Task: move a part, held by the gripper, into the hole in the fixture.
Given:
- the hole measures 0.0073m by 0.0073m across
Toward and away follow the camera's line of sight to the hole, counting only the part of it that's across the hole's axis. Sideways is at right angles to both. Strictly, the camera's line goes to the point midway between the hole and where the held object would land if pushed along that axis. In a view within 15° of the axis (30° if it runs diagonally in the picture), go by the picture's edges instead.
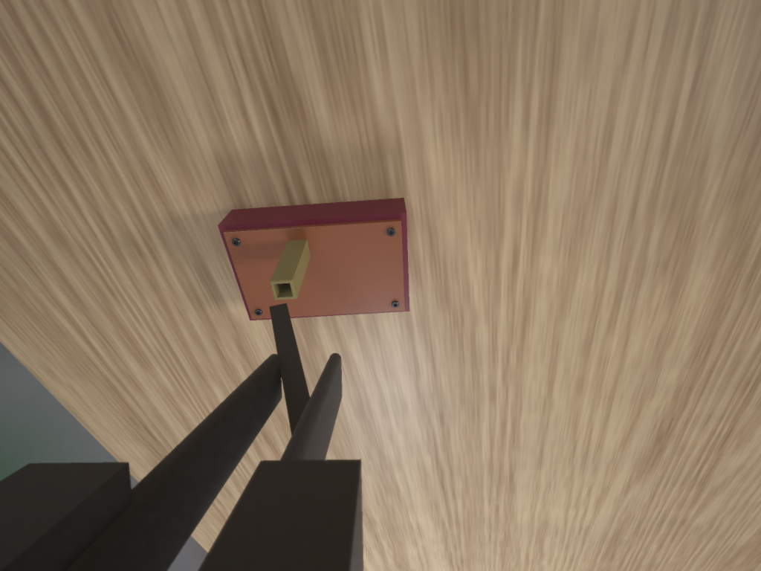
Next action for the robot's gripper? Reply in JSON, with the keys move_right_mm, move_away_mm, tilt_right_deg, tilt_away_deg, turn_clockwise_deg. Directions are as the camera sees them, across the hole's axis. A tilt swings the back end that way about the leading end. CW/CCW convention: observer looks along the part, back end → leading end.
{"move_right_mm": -1.5, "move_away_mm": -1.8, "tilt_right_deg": -17, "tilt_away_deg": 10, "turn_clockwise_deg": -3}
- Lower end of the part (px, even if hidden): x=279, y=311
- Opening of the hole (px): x=283, y=290
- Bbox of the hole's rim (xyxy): [273, 283, 293, 297]
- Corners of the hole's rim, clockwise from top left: x=273, y=284, x=289, y=283, x=293, y=296, x=277, y=297
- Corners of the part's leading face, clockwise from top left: x=270, y=306, x=285, y=303, x=287, y=315, x=273, y=318
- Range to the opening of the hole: 16.7 cm
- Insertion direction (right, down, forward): [0.00, -0.55, 0.84]
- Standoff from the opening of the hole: 12.0 mm
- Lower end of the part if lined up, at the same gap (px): x=277, y=306
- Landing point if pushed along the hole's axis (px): x=285, y=294
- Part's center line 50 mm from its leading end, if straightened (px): x=242, y=411
